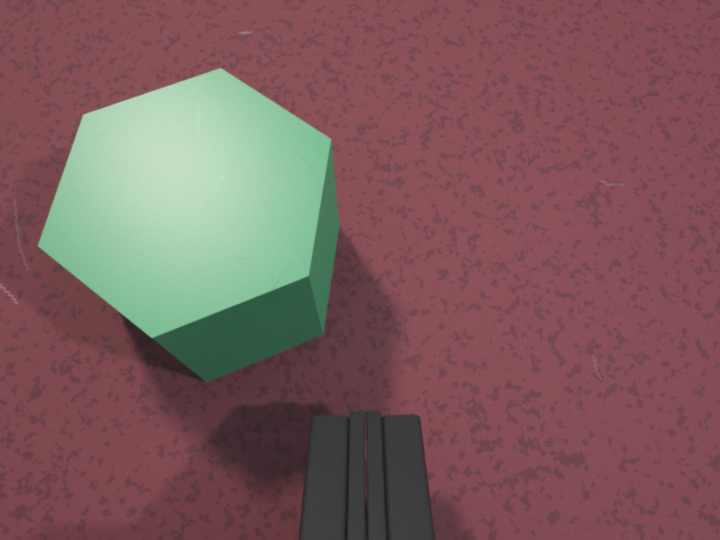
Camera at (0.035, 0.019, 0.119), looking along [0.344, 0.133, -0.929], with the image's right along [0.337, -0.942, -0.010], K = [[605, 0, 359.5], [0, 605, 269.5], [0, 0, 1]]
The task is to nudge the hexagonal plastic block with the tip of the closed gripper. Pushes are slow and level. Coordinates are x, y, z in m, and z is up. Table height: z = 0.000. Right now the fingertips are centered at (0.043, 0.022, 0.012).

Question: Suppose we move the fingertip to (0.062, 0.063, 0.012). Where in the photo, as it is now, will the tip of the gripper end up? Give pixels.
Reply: (192, 285)

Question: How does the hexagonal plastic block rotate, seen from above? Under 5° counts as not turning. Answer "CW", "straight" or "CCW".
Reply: CW
